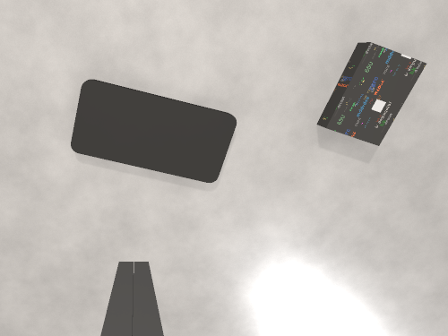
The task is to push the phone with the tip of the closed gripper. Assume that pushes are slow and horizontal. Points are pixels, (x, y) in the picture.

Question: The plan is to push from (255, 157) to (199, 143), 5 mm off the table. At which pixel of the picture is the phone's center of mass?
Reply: (152, 133)

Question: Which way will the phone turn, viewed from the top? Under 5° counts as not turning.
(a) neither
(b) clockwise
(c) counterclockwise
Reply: a
